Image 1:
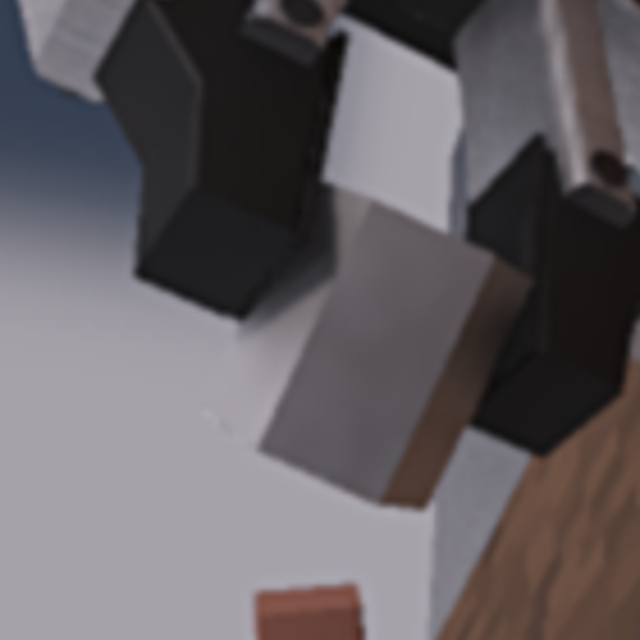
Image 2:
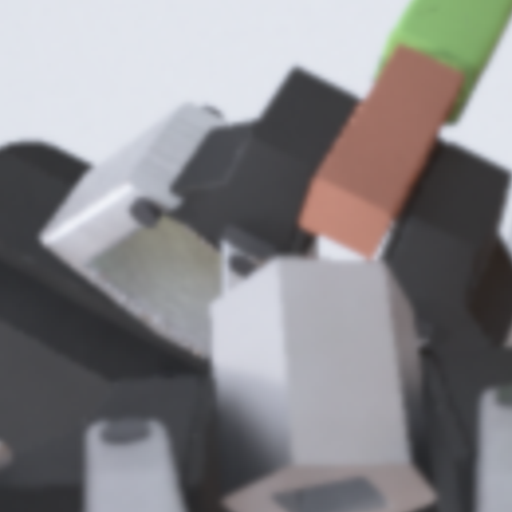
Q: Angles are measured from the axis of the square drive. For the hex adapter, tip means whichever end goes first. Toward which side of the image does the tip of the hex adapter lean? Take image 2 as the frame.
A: Left
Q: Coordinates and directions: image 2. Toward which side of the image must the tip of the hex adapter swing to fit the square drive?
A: Right
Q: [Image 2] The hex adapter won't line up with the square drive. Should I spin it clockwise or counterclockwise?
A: Spin it 30° clockwise.
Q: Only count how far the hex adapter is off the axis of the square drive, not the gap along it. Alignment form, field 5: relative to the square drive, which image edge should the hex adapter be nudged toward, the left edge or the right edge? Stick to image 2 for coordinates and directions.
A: Left edge
